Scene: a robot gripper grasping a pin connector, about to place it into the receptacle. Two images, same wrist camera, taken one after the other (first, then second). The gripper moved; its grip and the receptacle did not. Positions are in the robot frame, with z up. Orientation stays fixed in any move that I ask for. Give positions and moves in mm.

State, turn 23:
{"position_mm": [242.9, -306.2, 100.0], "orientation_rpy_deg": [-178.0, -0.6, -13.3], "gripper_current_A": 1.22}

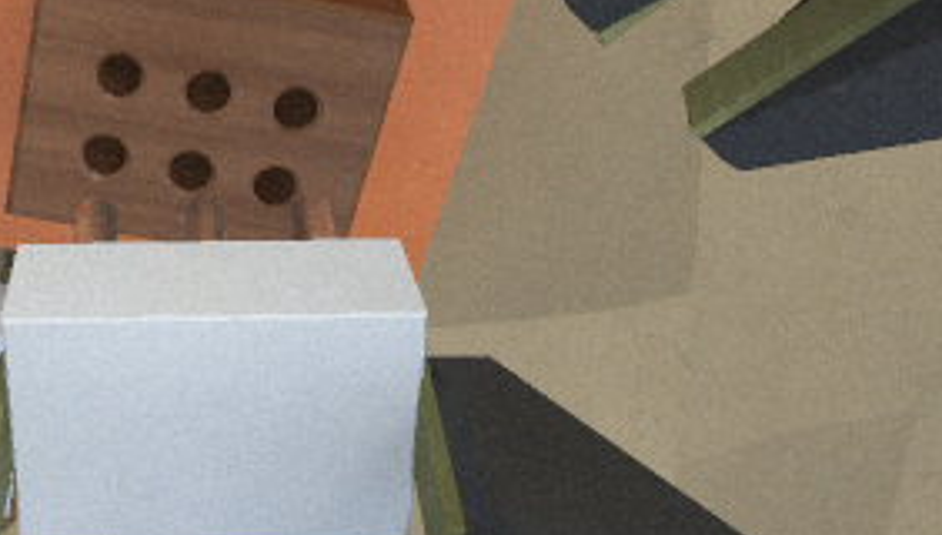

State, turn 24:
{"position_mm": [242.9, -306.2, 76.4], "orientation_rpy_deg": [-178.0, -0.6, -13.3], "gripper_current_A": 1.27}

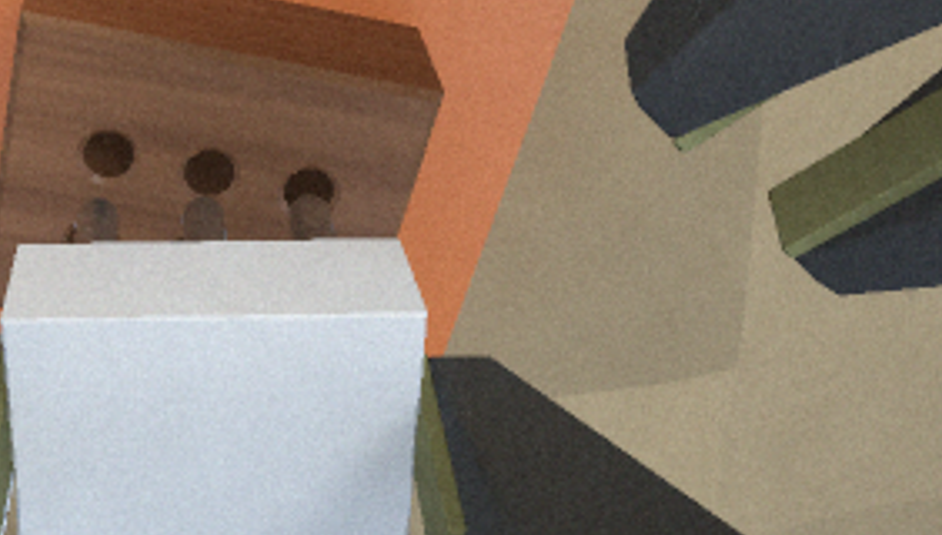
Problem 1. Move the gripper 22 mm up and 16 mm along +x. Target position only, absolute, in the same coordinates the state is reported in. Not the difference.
[258.9, -306.2, 98.4]
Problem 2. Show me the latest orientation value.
[-178.0, -0.6, -13.3]
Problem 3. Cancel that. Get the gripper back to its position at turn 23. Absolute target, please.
[242.9, -306.2, 100.0]
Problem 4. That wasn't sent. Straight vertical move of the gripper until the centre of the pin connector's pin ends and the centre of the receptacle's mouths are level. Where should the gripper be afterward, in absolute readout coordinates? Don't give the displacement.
[242.9, -306.2, 69.8]
